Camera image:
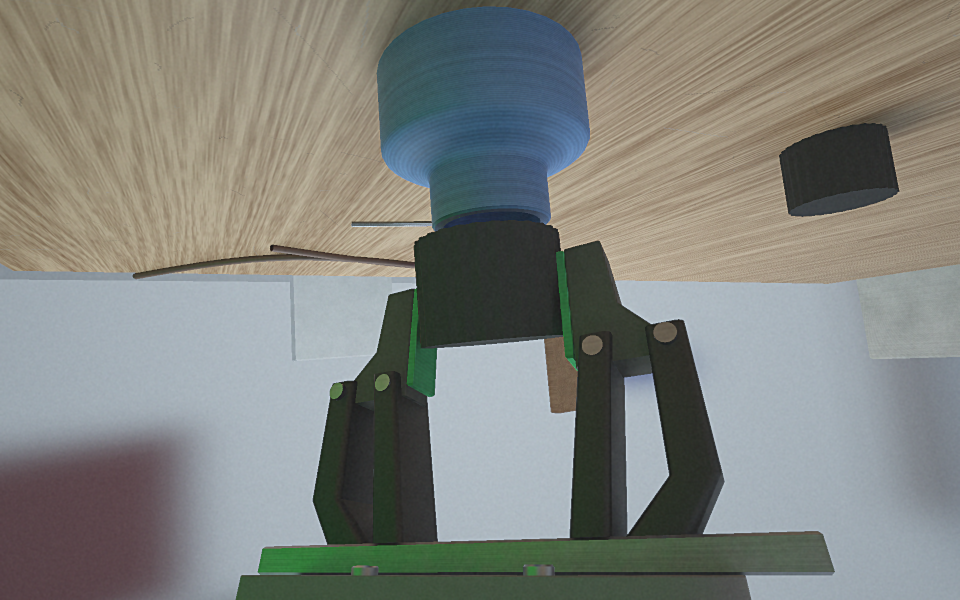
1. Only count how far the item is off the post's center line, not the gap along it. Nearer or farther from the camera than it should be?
nearer
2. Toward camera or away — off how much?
5.6 mm toward the camera.
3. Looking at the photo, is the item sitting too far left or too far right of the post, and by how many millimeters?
Too far left, 1.9 mm
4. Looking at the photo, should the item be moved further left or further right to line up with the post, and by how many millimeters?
Further right, 1.9 mm
